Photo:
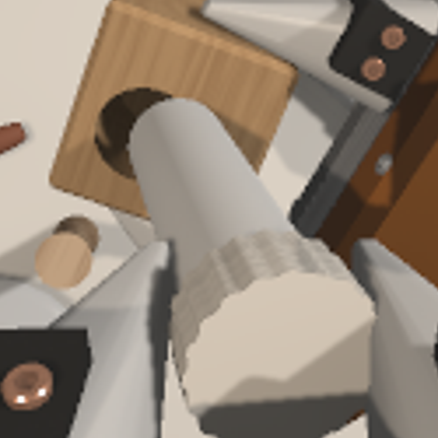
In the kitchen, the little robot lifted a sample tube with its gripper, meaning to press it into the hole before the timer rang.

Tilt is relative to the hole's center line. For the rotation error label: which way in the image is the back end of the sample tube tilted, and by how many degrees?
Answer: Right, 13°
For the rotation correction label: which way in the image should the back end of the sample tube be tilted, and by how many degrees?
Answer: Left, 13°
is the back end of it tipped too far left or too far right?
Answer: right
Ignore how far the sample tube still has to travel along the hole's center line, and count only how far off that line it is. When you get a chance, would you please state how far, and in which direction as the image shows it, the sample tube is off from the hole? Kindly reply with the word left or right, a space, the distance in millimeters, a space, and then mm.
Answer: right 7.2 mm
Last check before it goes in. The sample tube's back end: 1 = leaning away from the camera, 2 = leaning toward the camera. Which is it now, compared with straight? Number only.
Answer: 2
